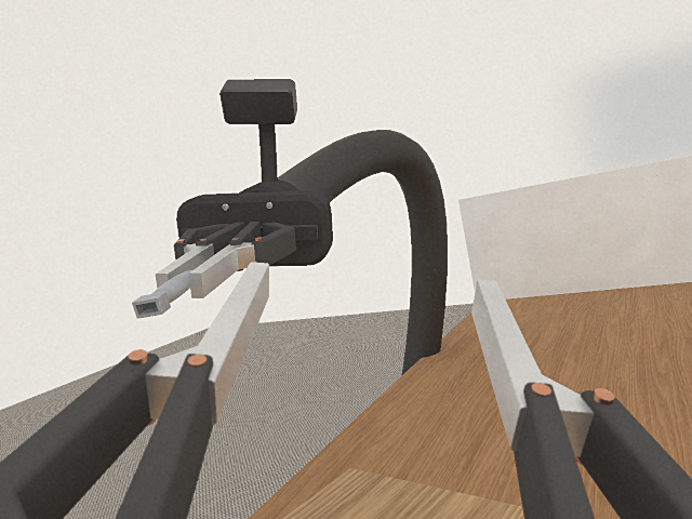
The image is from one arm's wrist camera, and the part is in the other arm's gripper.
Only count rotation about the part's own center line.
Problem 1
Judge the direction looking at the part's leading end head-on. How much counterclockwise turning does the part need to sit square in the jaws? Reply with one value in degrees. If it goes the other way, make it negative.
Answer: -9
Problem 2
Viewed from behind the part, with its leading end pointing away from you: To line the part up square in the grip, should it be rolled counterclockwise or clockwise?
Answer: counterclockwise
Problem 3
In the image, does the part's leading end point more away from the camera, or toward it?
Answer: toward
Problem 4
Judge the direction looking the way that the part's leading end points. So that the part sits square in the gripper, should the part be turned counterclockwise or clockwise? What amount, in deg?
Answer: counterclockwise, 9°
